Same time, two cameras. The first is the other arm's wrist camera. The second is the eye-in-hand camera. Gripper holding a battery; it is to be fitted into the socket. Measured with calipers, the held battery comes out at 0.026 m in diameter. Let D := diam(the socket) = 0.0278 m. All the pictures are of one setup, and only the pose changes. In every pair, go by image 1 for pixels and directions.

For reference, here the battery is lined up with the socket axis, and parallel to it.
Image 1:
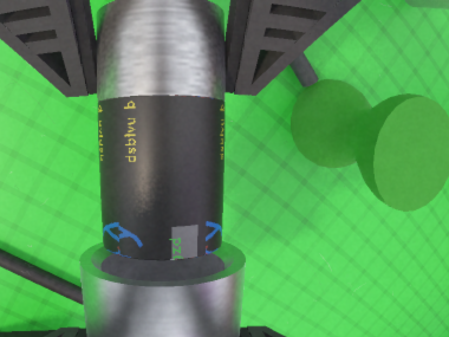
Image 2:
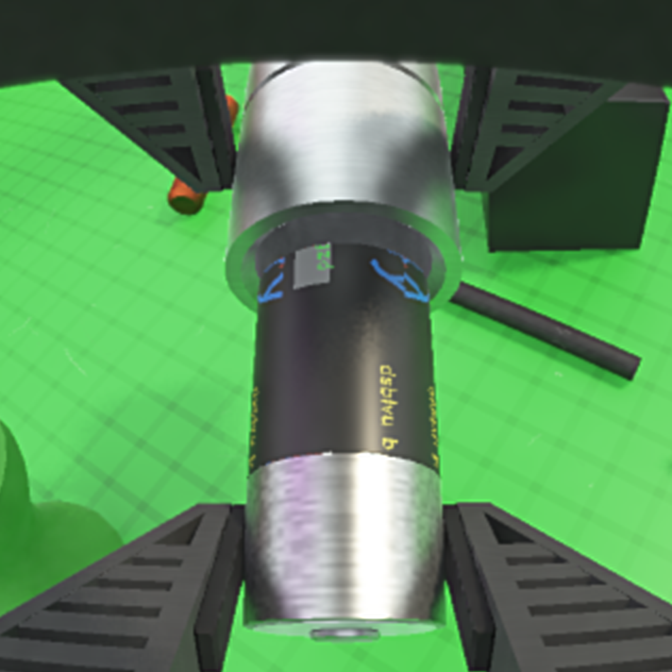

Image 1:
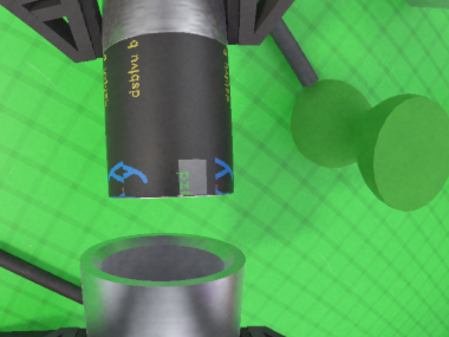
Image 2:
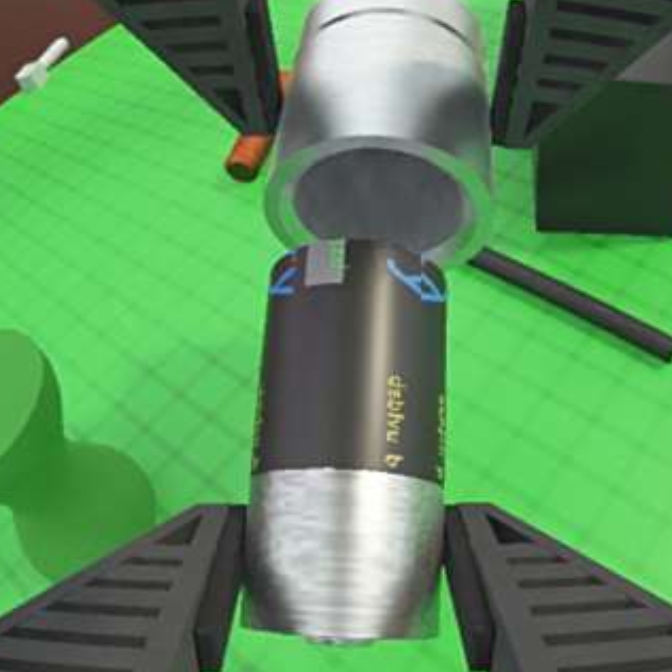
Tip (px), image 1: (171, 194)
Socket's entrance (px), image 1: (162, 254)

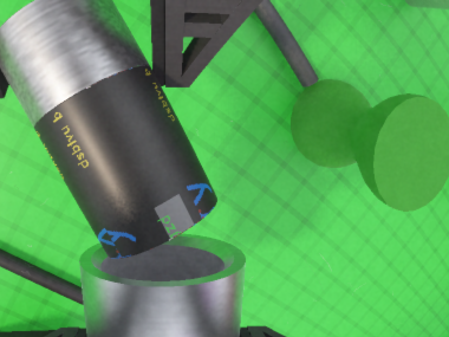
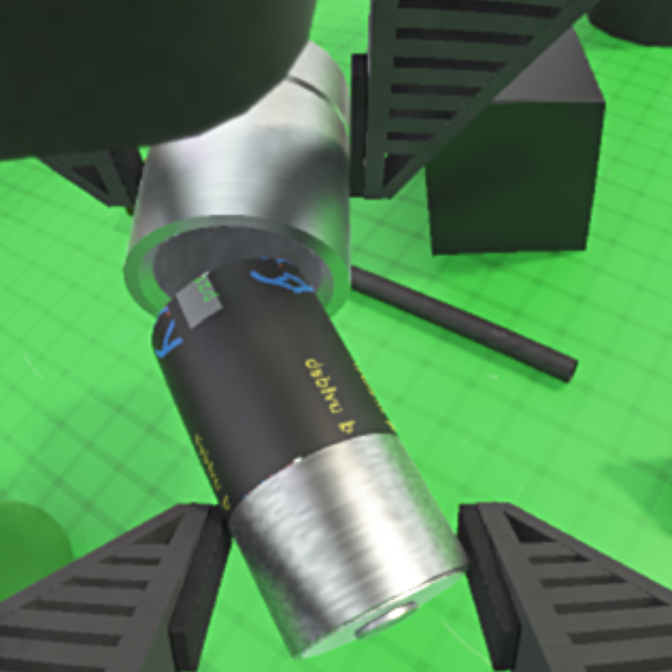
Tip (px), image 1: (162, 225)
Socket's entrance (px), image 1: (162, 254)
